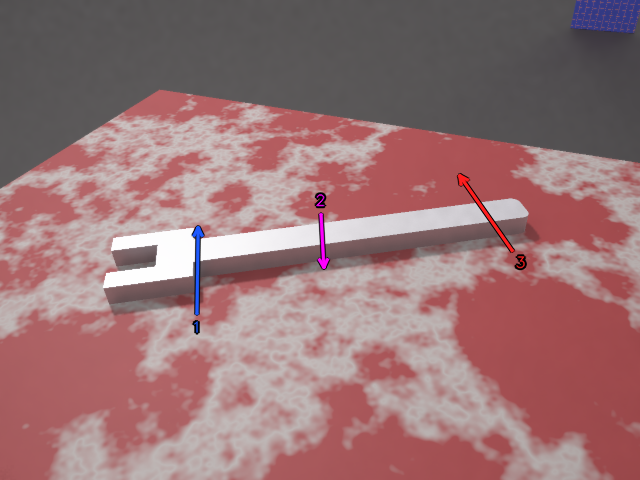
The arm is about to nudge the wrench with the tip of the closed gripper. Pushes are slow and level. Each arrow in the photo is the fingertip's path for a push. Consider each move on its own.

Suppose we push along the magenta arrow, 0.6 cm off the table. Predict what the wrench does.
It slides, and turns clockwise by about 20° (seen from above).

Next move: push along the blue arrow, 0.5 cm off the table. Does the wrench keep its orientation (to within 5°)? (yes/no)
no

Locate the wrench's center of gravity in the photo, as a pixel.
[305, 243]
